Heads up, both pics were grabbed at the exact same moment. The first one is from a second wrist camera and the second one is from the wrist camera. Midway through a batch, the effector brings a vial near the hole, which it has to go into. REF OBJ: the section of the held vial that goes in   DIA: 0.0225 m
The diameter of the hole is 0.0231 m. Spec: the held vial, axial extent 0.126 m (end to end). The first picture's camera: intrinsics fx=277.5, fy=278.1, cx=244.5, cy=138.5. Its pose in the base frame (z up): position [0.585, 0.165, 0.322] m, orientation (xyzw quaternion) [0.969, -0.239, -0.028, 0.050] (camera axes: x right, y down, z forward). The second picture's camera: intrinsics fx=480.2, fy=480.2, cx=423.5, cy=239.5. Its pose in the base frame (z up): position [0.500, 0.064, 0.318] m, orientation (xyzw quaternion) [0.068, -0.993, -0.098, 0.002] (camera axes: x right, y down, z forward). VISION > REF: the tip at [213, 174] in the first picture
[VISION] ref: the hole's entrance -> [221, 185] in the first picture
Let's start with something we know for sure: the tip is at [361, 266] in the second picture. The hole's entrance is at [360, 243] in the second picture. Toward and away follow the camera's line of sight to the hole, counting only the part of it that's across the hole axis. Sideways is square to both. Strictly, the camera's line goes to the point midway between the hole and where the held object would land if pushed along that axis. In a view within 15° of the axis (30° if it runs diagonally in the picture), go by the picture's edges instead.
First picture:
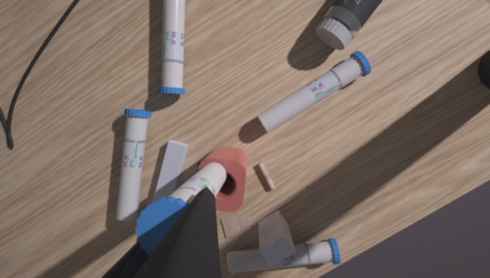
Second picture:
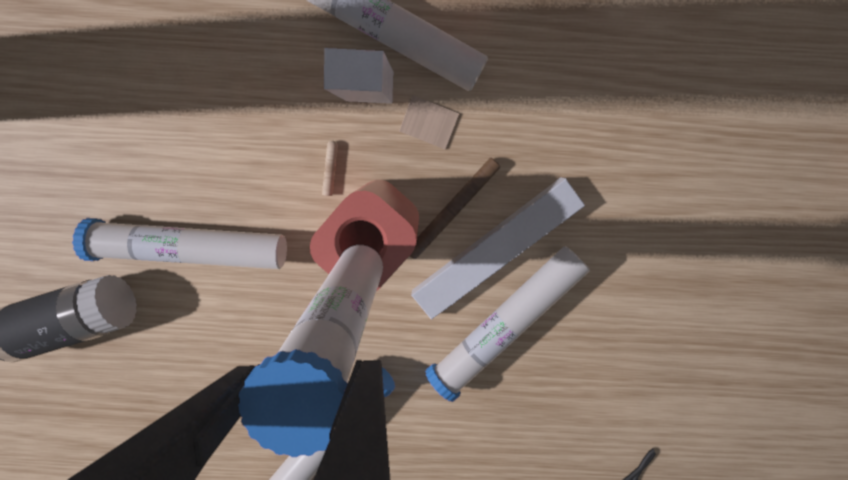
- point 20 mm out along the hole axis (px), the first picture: [219, 192]
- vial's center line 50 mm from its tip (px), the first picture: [202, 188]
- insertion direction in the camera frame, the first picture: [0.03, -0.11, 0.99]
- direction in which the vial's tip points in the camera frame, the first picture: [0.06, -0.07, 1.00]
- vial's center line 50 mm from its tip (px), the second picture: [344, 301]
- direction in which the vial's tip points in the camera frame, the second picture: [0.01, -0.24, 0.97]
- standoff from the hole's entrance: 0.6 mm
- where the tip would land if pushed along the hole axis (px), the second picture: [361, 265]
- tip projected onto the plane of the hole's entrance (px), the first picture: [214, 174]
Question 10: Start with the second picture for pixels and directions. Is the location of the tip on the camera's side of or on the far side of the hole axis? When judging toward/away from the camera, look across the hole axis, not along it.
far side
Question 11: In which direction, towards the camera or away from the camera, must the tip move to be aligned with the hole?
towards
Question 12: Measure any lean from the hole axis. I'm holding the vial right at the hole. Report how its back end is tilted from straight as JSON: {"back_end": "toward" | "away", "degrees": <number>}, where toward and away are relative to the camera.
{"back_end": "away", "degrees": 2}
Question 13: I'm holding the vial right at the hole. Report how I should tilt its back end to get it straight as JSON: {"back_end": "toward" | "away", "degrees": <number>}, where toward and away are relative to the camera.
{"back_end": "toward", "degrees": 2}
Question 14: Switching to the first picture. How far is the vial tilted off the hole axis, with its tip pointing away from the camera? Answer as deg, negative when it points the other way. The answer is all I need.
1
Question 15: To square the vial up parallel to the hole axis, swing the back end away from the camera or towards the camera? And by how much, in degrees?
away, 1°
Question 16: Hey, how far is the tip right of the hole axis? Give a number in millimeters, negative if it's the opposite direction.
-10.5
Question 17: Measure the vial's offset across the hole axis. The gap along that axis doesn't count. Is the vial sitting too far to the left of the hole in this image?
Yes
